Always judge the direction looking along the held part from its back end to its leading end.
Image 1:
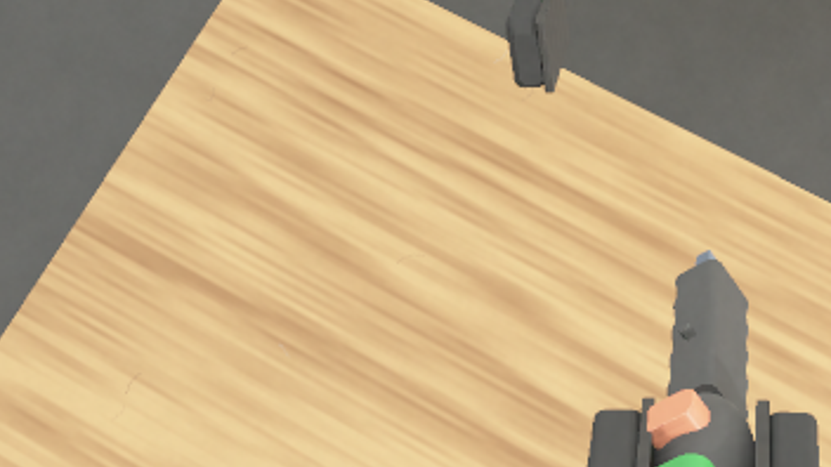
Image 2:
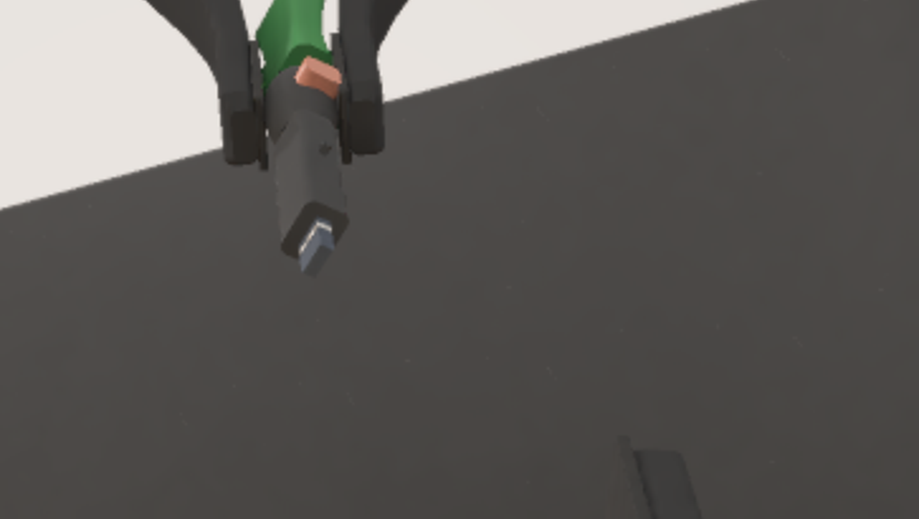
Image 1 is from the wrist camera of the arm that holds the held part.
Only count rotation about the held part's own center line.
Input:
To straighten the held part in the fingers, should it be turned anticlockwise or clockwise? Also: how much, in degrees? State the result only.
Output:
Clockwise, 32°

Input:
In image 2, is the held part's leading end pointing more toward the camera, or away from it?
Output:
Toward
